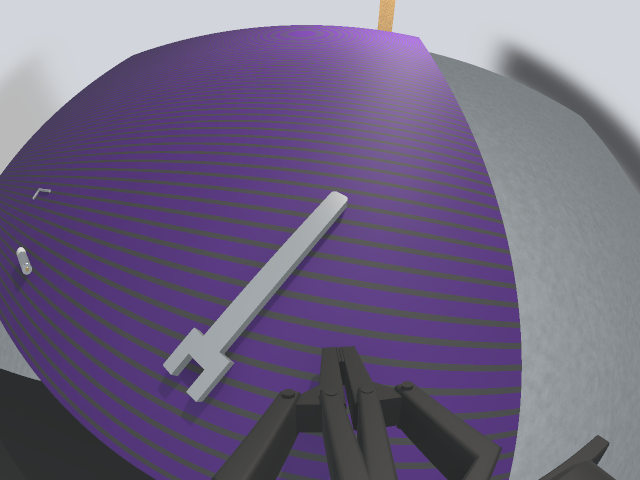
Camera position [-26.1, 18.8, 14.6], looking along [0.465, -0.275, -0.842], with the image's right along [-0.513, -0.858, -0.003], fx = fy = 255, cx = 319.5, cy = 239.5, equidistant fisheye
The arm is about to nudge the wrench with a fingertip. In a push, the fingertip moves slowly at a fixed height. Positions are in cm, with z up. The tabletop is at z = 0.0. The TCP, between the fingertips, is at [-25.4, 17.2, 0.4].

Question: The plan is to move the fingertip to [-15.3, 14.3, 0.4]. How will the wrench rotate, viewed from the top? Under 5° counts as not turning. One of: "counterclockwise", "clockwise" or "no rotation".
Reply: counterclockwise
